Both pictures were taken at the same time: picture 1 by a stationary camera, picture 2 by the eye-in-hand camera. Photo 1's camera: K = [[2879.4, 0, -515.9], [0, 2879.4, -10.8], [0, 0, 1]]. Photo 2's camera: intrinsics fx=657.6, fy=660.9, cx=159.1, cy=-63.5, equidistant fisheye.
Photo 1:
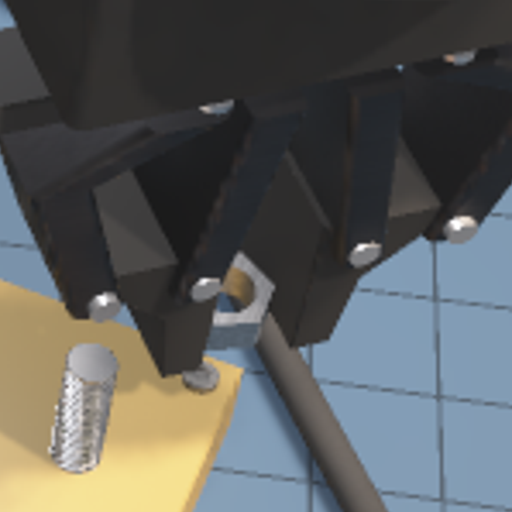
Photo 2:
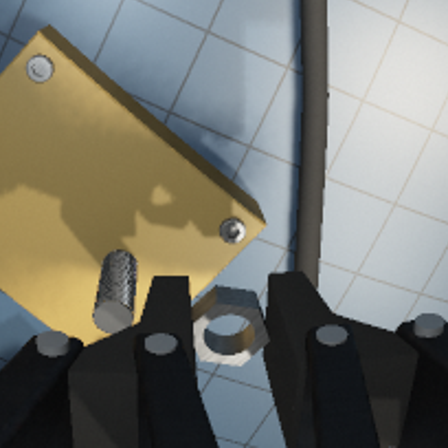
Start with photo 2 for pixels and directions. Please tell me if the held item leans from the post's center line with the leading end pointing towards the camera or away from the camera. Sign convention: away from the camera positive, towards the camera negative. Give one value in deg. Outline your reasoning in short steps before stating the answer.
Leading end at [227, 315]
10 mm back along its center line: [230, 345]
If it were straight, that would be at [232, 344]
The difference has a component of 1.1 px away from the camera
At about 4.66 px/mm, that's 1.1 / 4.66 = 0.2 mm
Its back end leans asin(0.2 / 10) = 1° that way, so its leading end points towards the camera
Answer: -1

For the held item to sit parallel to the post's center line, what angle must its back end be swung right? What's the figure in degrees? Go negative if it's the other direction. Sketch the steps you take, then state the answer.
Leading end at [227, 315]
10 mm back along its center line: [230, 345]
If it were straight, that would be at [232, 344]
The difference has a component of 2.6 px left
At about 5.9 px/mm, that's 2.6 / 5.9 = 0.4 mm
Its back end leans asin(0.4 / 10) = 2° that way, so its leading end points right
Answer: 2

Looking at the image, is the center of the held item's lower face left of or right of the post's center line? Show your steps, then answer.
Leading end at [227, 315], post at [113, 318]
Gap along the axis ≈ 2.2 mm
Pushed straight on, it lands at [226, 310]
Its miss has a component of 113.4 px right
Scale that way ≈ 5.4 px/mm
Offset = 113.4 / 5.4 = 21.0 mm
Answer: right
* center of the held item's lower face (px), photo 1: [220, 315]
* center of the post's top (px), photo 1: [92, 362]
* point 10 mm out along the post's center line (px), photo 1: [99, 321]
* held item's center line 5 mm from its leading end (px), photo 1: [224, 296]
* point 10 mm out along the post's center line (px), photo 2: [109, 346]
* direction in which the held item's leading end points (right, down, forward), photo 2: [0.04, 0.01, 1.00]
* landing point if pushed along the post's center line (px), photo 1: [218, 324]

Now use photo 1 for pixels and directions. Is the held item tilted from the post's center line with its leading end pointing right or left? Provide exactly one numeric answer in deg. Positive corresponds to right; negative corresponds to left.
1
